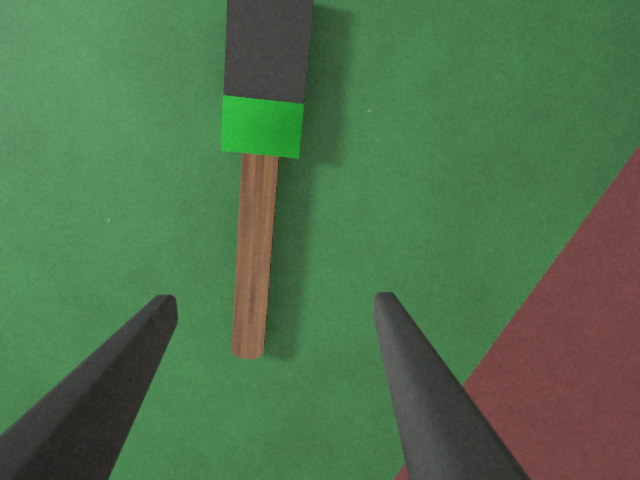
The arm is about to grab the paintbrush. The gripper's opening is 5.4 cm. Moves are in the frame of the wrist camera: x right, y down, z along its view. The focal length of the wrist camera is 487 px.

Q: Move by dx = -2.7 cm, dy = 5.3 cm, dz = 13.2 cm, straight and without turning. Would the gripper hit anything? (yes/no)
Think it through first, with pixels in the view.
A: Path of the gripper's tip: (275, 307) to (248, 370)
Height above the table: 13.2 cm to 2.4 cm
Nothing is in the way.
Answer: no

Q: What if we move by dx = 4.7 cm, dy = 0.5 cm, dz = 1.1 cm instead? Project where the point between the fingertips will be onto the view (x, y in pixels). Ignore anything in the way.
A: (435, 318)

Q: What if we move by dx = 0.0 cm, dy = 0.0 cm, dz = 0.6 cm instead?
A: (277, 304)
